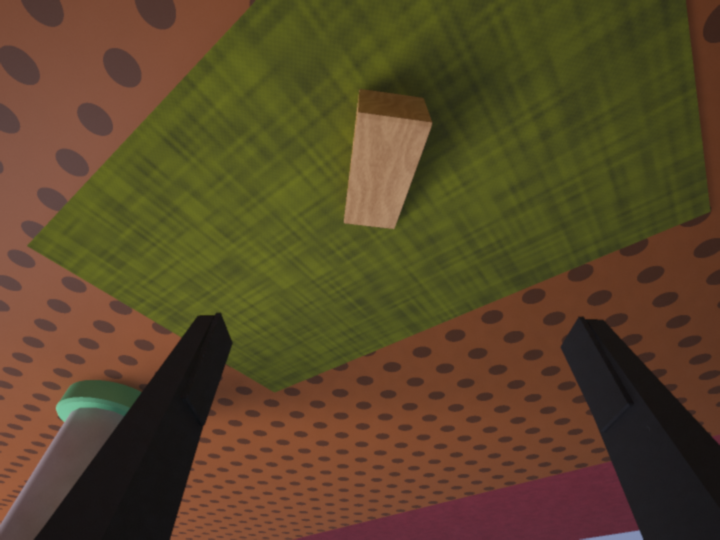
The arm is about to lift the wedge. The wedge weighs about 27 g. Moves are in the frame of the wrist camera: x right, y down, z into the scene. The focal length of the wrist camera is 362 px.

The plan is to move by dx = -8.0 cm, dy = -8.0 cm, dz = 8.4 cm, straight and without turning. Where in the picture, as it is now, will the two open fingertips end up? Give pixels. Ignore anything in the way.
(138, 159) and (334, 159)

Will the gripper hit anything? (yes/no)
yes
